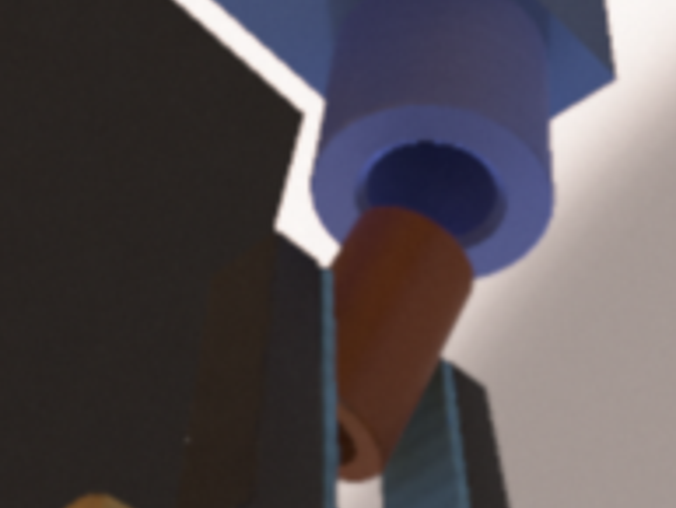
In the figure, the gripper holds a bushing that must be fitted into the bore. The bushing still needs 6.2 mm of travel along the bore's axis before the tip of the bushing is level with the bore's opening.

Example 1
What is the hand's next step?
Tilt the bushing's rear end 21° to the right and 5° nearer to the camera, pivoting on its tip. Move the bushing 1 mm to the right and 3 mm nearer to the camera. Then slide it straight in.
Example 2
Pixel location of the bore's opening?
(430, 198)
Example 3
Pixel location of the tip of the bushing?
(412, 257)
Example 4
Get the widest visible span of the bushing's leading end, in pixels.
137 px
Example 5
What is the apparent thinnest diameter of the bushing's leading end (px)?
80 px
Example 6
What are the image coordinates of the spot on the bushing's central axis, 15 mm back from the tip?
(350, 368)
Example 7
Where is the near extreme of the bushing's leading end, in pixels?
(413, 211)
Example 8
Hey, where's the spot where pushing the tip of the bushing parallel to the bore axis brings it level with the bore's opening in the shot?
(415, 215)
